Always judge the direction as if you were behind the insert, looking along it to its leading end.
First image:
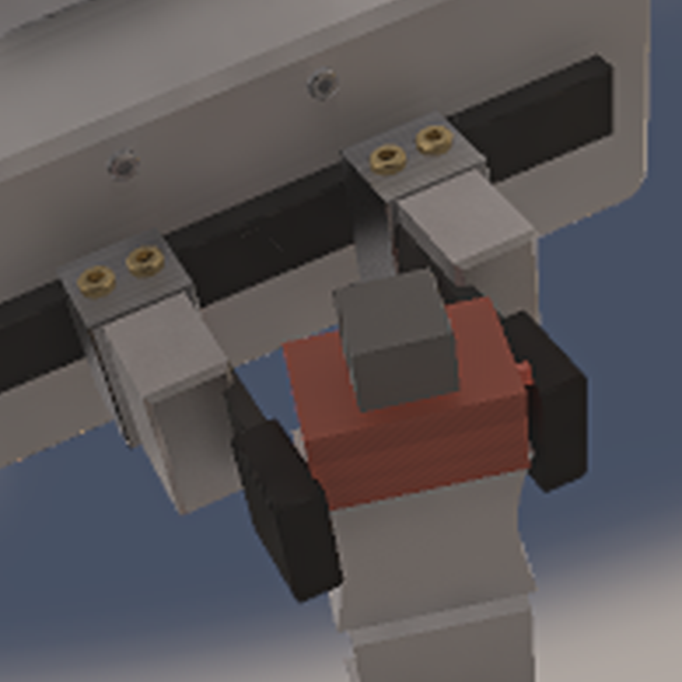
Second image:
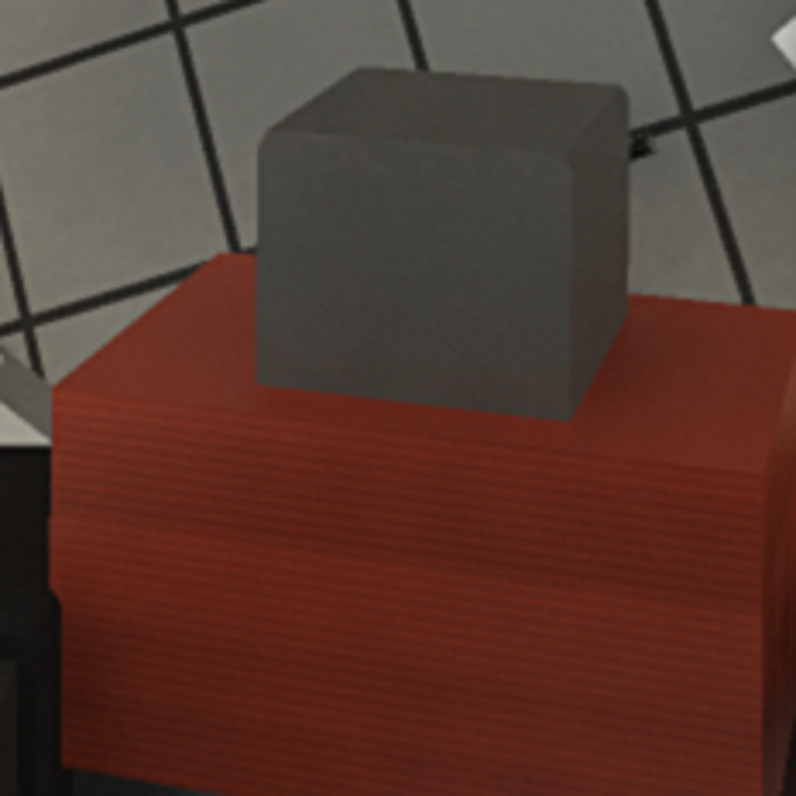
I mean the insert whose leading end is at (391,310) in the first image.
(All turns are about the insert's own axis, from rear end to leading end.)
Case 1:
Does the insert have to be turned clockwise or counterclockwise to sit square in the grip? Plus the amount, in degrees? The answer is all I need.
15° clockwise
